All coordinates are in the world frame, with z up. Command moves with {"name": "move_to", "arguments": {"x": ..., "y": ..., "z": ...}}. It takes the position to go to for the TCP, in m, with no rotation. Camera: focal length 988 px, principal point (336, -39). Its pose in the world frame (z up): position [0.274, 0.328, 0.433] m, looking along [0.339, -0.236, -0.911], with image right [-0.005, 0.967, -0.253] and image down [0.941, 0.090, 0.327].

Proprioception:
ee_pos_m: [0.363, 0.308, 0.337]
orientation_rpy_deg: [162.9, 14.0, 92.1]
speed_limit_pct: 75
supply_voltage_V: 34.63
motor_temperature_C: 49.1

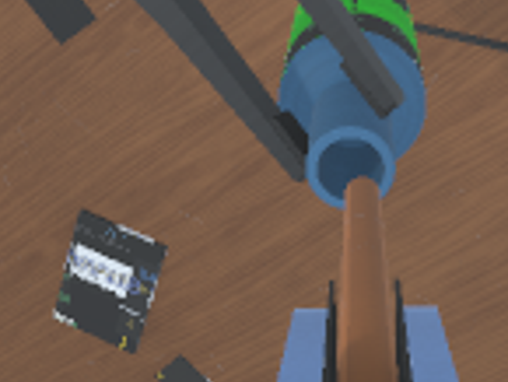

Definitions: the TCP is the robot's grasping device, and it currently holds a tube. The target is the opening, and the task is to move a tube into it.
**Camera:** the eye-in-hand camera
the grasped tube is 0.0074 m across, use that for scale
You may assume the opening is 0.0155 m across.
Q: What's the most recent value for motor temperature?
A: 49.1 C
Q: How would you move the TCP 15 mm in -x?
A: {"name": "move_to", "arguments": {"x": 0.348, "y": 0.308, "z": 0.337}}
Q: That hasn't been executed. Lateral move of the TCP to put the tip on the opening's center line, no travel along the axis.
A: {"name": "move_to", "arguments": {"x": 0.366, "y": 0.306, "z": 0.338}}
